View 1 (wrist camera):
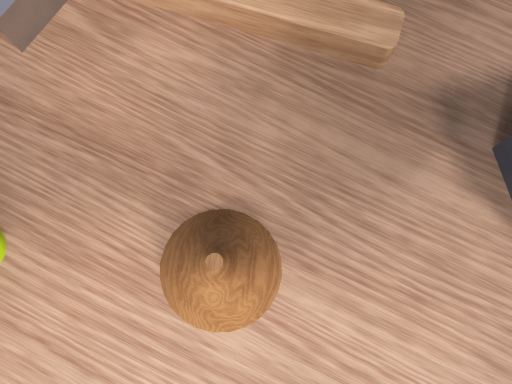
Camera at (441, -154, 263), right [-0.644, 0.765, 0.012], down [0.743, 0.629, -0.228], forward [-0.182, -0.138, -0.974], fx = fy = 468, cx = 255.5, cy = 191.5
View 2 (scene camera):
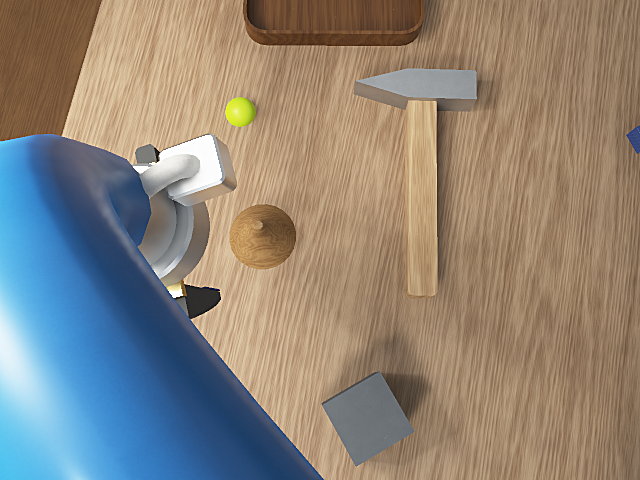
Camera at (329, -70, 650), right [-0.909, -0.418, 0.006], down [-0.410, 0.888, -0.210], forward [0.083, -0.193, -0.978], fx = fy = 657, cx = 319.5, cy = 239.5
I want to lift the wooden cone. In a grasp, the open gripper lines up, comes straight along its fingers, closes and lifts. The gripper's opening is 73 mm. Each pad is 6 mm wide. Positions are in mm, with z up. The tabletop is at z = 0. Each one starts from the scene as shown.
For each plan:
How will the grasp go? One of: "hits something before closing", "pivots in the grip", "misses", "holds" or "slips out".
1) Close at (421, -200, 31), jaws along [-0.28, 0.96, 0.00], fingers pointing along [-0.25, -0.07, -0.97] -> misses
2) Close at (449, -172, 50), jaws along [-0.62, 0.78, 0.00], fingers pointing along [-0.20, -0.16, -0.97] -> misses
